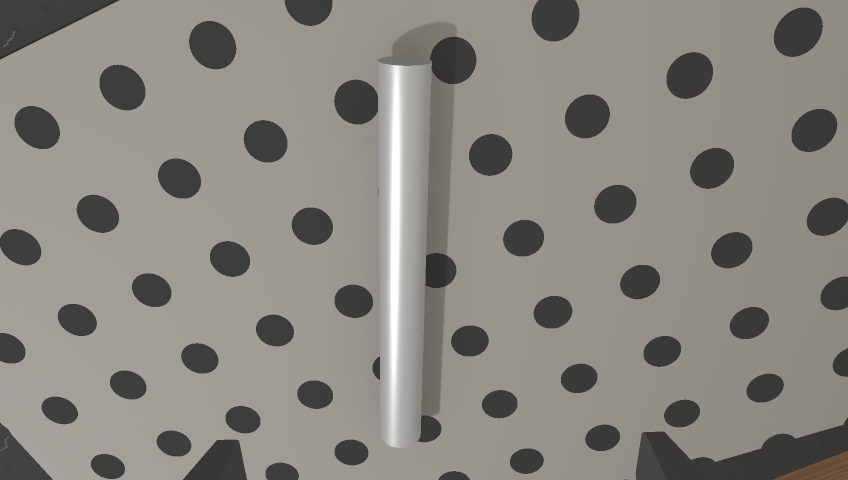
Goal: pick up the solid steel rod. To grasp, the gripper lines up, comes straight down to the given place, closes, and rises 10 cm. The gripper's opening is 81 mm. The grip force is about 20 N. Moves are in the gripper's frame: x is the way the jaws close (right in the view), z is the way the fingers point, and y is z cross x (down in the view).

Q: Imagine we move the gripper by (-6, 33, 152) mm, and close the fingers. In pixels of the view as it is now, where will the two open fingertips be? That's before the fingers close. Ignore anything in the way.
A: (331, 262) and (513, 257)

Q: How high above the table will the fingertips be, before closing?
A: 10 mm

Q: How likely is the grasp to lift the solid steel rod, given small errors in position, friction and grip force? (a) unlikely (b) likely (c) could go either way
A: b
